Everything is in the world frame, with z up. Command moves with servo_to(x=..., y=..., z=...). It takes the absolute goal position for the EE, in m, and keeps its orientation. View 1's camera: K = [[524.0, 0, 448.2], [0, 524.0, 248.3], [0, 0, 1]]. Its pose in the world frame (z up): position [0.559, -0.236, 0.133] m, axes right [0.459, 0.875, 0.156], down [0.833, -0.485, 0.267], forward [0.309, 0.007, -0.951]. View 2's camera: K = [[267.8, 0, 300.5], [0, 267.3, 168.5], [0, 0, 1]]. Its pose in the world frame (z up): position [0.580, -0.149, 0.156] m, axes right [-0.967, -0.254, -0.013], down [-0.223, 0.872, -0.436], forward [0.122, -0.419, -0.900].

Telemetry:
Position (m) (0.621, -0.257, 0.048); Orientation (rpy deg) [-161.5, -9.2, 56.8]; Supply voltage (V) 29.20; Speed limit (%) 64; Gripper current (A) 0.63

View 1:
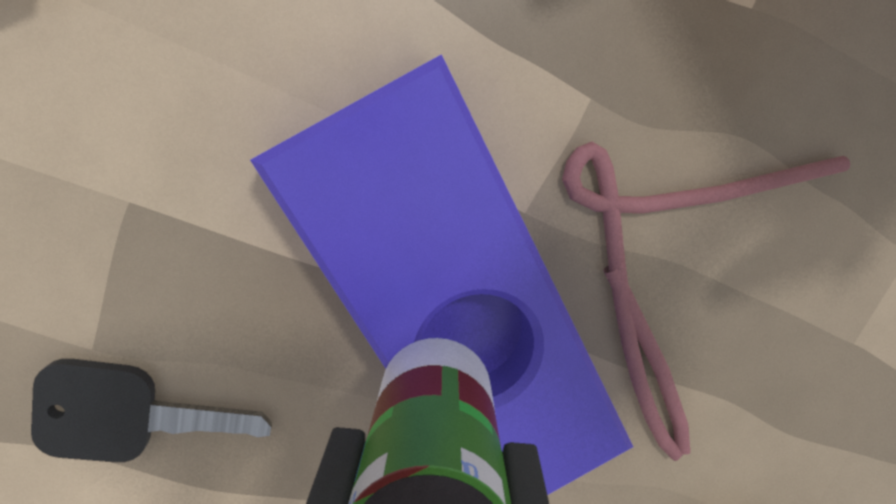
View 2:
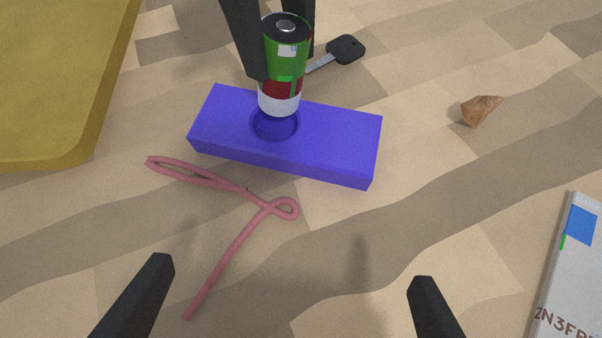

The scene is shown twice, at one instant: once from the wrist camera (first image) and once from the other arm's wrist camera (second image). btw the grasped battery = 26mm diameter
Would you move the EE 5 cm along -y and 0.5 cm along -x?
servo_to(x=0.616, y=-0.307, z=0.048)

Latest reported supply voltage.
29.20 V

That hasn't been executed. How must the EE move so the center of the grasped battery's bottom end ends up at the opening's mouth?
servo_to(x=0.619, y=-0.244, z=0.046)
